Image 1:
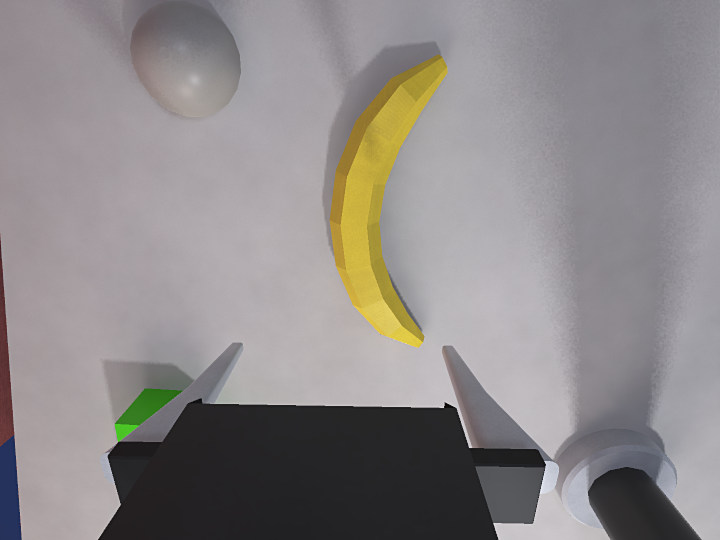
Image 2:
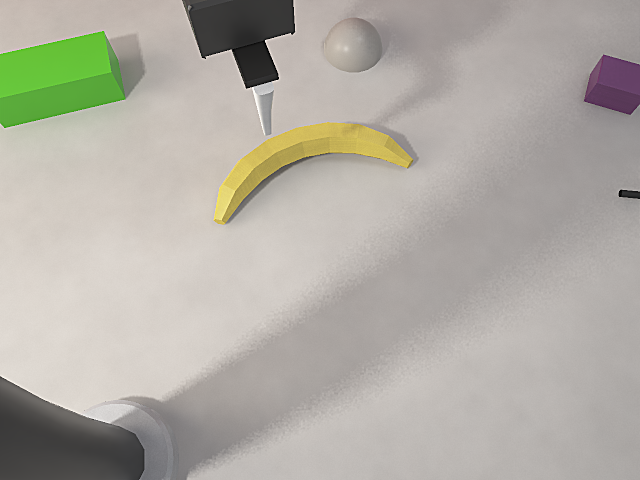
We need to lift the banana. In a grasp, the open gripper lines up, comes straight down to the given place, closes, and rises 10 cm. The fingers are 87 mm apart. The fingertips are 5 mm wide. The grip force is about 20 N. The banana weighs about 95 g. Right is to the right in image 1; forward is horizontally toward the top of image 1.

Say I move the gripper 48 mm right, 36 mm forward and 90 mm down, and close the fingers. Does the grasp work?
No.
